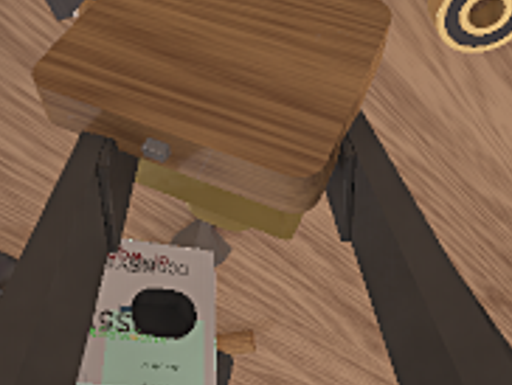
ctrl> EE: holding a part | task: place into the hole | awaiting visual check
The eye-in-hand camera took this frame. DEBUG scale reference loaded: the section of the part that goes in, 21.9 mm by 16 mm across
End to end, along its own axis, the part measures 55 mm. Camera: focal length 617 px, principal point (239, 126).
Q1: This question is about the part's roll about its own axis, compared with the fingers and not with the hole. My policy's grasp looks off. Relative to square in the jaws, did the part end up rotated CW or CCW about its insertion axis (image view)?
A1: CW

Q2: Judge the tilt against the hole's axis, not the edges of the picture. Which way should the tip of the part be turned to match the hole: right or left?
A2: Left

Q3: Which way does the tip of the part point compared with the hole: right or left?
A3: Right

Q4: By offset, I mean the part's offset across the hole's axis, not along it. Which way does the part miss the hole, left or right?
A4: left

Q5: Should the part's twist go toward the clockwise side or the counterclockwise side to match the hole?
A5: counterclockwise

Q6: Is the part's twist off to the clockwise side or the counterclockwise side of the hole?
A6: clockwise

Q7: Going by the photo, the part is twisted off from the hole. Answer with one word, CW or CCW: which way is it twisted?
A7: CW
